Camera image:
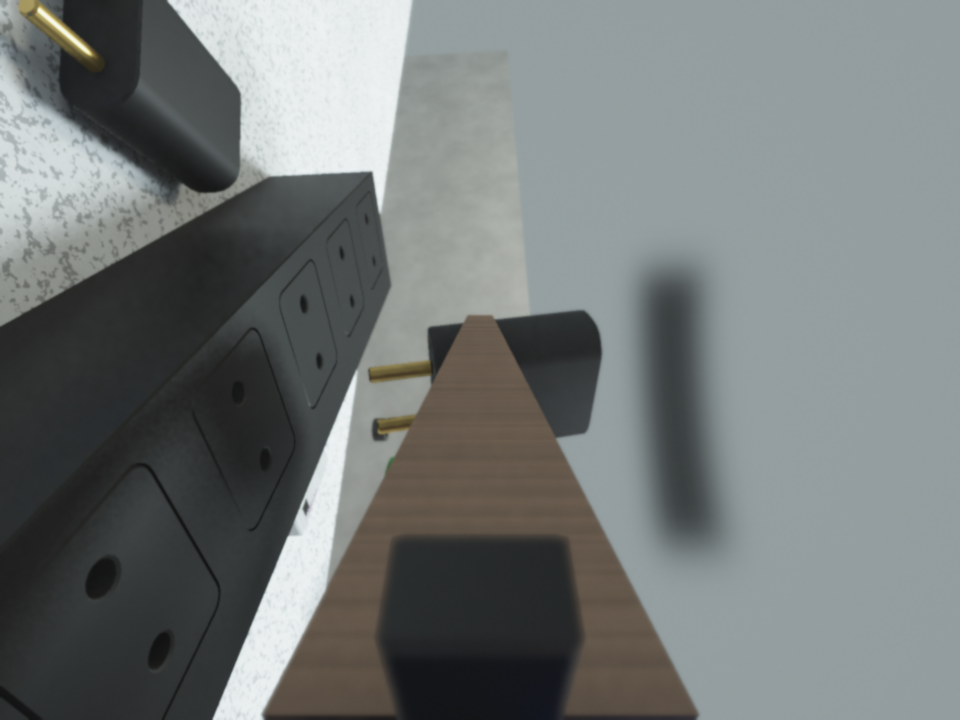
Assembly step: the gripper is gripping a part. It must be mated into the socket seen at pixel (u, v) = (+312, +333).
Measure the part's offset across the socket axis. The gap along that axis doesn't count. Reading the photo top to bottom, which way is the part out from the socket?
Toward the bottom
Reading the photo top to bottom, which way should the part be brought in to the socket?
Toward the top
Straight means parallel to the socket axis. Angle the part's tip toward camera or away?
away
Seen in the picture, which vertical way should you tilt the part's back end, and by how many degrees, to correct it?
Down, 5°
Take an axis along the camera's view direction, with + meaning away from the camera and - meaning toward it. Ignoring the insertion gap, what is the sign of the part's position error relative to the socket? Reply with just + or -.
-
